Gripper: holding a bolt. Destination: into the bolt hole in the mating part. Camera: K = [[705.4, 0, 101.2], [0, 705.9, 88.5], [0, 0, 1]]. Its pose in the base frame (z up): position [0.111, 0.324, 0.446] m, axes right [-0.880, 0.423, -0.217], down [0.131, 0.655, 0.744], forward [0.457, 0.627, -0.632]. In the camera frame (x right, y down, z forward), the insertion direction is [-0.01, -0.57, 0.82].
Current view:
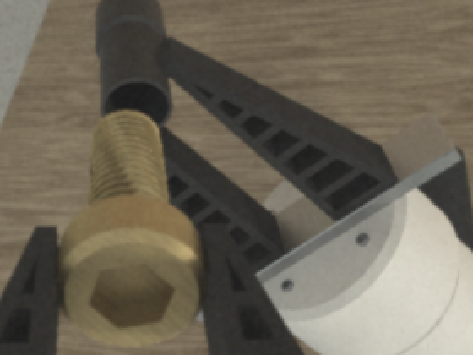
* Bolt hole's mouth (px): (136, 108)
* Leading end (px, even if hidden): (126, 139)
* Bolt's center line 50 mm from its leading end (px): (130, 253)
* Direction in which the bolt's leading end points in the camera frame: [0.01, -0.43, 0.90]

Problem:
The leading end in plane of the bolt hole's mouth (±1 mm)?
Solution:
No
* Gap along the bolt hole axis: 28.0 mm
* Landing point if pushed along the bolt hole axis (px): (122, 83)
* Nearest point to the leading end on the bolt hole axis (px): (141, 165)

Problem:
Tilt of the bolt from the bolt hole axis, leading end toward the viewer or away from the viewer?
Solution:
Away

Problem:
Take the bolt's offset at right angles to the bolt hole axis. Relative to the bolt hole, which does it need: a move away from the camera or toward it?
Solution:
away

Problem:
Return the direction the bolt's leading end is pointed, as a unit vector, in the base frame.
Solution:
[0.34, 0.29, -0.90]

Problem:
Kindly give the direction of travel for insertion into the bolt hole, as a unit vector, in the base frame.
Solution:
[0.31, 0.13, -0.94]
